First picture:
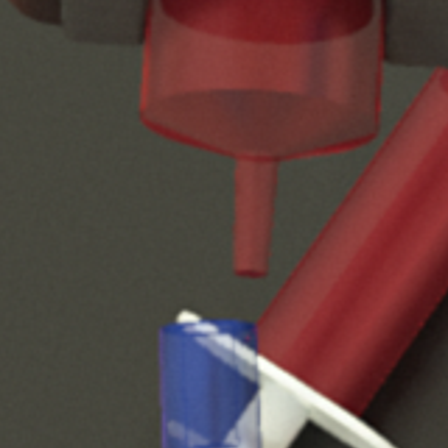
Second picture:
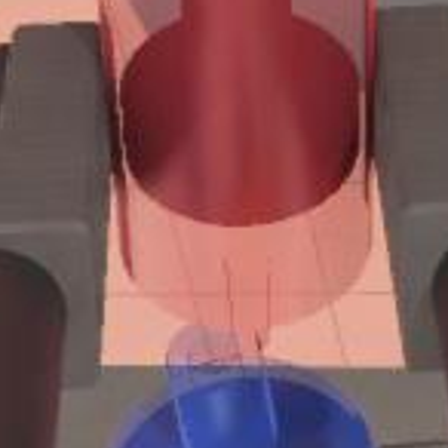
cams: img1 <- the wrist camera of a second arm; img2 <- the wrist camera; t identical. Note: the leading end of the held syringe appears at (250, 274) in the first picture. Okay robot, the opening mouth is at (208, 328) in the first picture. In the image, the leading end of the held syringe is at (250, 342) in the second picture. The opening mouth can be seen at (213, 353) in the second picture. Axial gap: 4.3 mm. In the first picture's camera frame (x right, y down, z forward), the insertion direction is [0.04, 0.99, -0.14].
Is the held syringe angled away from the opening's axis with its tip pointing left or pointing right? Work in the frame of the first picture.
Left
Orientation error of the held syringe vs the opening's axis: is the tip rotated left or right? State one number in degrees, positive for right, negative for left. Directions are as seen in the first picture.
-6
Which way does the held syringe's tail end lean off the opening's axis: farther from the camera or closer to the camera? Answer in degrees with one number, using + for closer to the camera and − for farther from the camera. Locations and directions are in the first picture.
-1
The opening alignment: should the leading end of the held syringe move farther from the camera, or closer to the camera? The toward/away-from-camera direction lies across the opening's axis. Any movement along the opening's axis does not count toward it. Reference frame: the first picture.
Farther
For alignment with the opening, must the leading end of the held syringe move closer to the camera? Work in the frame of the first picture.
No
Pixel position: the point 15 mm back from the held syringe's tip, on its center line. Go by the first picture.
(260, 110)
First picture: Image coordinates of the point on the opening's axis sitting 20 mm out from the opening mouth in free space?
(199, 110)
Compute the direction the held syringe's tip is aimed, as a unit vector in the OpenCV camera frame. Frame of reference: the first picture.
[-0.06, 0.98, -0.17]
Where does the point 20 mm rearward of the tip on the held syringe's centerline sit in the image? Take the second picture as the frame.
(243, 179)
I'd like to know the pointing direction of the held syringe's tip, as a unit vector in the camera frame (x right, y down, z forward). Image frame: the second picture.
[0.02, 0.79, 0.61]
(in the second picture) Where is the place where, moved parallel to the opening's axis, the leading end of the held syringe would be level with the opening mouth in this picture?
(256, 373)
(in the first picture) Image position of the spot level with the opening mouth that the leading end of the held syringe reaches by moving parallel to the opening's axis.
(252, 321)
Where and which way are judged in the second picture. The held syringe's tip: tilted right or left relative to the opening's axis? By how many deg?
6° left
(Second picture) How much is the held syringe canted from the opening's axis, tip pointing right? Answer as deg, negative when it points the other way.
-6
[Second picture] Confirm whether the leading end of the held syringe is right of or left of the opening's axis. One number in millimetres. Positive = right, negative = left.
3
